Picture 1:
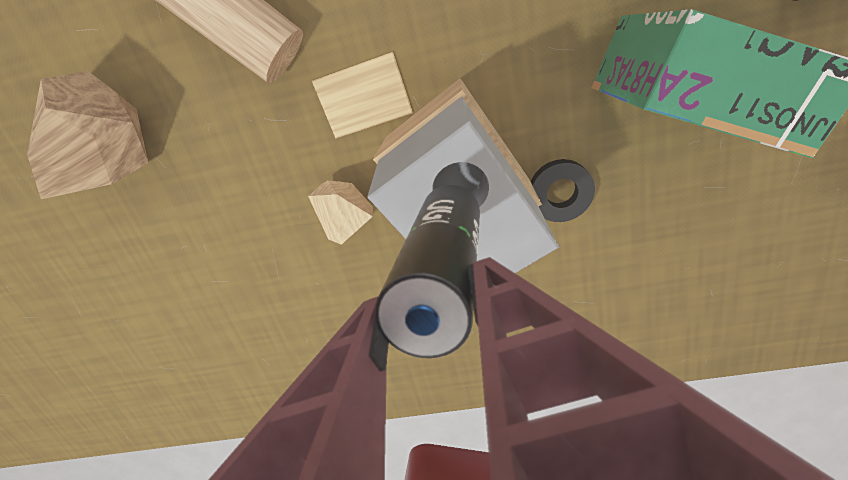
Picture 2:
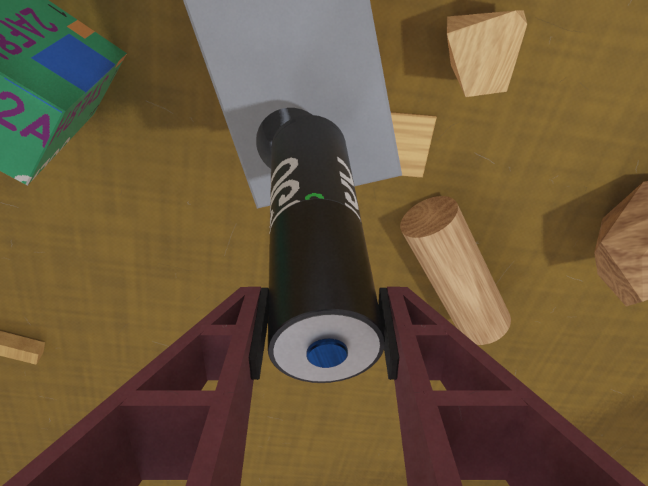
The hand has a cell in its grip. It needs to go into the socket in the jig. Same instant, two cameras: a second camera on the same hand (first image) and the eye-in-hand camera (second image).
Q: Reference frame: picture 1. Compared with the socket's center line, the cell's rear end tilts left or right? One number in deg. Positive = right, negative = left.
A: -6
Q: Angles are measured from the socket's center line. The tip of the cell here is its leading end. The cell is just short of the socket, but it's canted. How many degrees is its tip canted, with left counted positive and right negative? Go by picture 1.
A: -6°
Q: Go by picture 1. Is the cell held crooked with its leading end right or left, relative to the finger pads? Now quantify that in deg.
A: right, 4 deg
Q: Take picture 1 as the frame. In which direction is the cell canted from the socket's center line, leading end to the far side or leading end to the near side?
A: far side
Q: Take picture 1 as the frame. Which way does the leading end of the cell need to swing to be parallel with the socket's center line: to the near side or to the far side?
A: near side
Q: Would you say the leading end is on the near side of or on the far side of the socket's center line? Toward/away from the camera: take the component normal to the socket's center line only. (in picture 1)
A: far side
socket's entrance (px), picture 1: (460, 189)
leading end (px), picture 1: (450, 212)
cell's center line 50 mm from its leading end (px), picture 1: (434, 275)
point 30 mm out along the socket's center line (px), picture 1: (466, 226)
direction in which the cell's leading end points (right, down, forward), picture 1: [0.13, -0.39, 0.91]
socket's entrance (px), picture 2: (291, 143)
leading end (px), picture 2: (308, 148)
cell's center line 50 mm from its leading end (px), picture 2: (319, 272)
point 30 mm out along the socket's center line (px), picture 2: (285, 183)
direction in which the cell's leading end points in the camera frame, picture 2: [-0.07, -0.65, 0.76]
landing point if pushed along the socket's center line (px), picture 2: (309, 135)
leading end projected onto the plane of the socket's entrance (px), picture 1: (449, 199)
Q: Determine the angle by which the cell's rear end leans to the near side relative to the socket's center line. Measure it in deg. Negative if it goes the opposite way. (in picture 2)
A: -10
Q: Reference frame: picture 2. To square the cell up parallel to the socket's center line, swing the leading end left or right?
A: right
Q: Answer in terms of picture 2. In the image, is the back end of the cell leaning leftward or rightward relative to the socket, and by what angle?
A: Rightward, 5°
